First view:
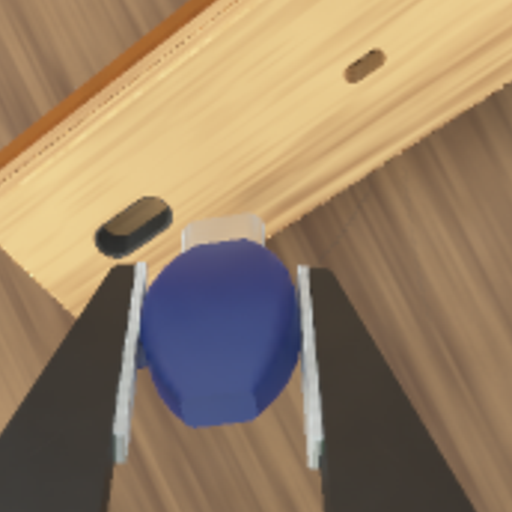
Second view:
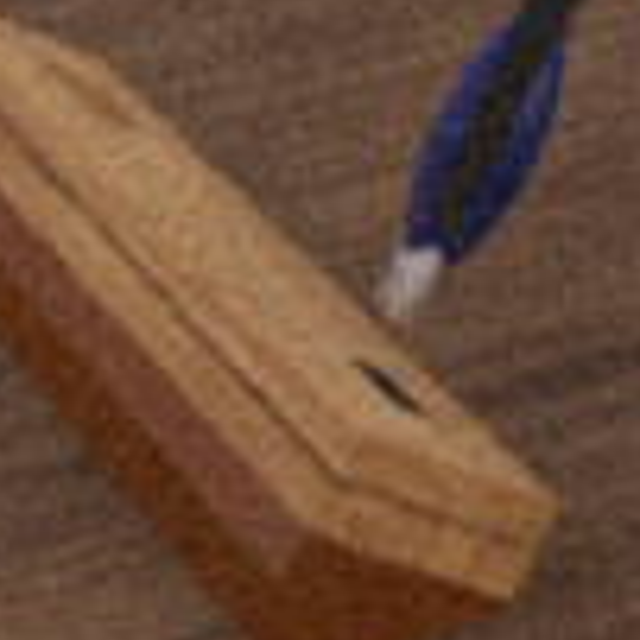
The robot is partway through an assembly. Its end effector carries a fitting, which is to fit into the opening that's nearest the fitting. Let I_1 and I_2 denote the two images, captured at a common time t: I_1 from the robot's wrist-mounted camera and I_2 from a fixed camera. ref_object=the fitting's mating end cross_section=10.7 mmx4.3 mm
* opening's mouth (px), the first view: (133, 228)
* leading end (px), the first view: (223, 230)
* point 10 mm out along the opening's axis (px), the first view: (124, 269)
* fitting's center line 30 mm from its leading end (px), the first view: (220, 373)
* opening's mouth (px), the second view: (388, 387)
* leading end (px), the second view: (396, 312)
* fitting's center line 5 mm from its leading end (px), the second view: (417, 270)
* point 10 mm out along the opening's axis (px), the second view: (434, 303)
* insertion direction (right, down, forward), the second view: [-0.47, 0.88, 0.03]
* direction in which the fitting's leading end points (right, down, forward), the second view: [-0.45, 0.89, 0.00]
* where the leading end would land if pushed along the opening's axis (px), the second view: (375, 351)
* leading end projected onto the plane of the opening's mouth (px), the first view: (224, 211)
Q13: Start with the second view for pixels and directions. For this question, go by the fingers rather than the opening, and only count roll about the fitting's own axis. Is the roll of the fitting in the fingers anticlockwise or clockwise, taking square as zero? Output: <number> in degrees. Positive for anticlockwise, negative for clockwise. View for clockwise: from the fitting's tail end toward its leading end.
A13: +11
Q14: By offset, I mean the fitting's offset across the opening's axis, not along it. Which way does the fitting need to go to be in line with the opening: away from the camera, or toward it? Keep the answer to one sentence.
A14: It needs to go toward the camera.
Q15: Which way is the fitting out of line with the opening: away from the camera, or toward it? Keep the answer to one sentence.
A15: It is out of line away from the camera.
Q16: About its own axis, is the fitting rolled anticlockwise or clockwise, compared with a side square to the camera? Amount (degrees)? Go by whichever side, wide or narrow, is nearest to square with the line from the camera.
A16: Unclear from this view: somewhere between 5° clockwise and 24° anticlockwise. A closer look or another angle would help.
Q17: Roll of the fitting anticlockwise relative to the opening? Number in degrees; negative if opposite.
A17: -29
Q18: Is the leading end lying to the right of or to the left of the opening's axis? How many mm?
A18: left, 3 mm
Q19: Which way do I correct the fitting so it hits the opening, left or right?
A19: right
